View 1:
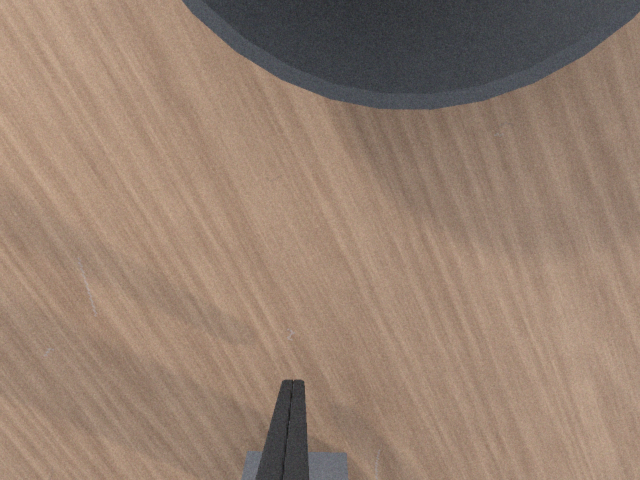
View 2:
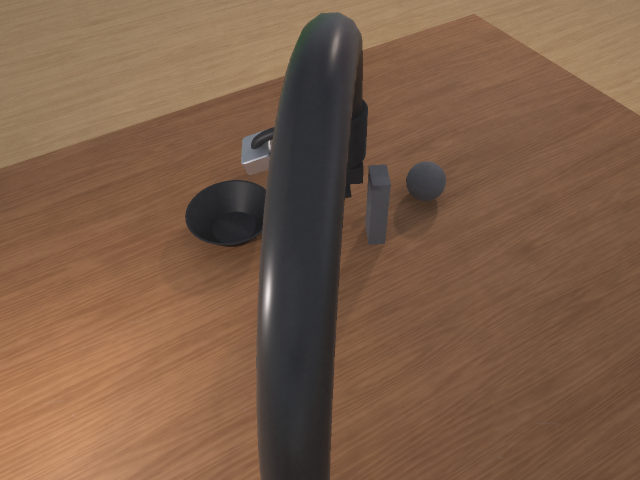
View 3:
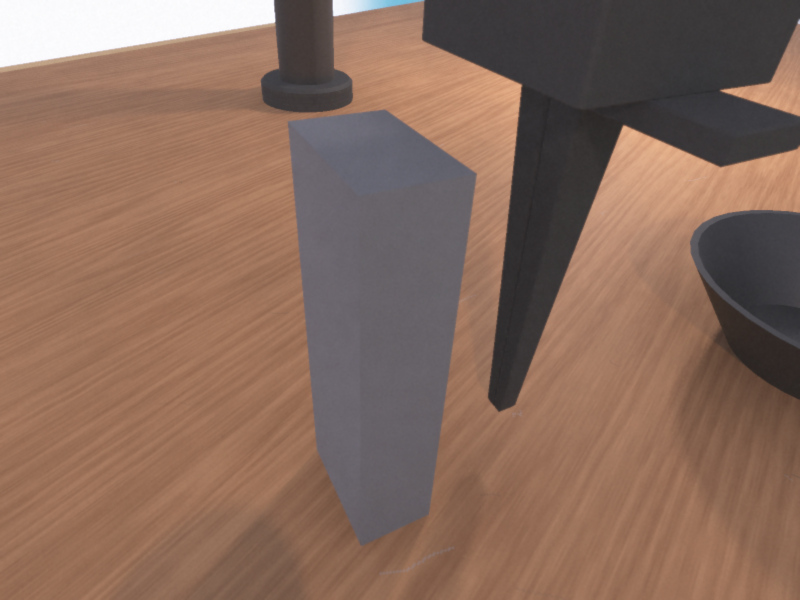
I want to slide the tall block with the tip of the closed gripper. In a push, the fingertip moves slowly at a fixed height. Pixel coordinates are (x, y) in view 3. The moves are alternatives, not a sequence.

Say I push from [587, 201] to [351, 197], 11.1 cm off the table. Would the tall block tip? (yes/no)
yes

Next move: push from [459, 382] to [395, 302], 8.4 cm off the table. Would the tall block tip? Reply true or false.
true
